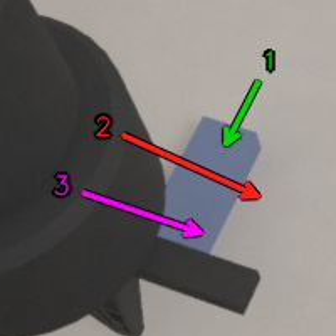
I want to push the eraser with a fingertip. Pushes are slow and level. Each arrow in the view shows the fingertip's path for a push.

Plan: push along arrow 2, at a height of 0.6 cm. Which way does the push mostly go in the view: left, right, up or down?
right

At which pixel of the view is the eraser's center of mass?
(200, 193)

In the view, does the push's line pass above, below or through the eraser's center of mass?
Above it

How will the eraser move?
It slides, and turns clockwise by about 60° (seen from above).
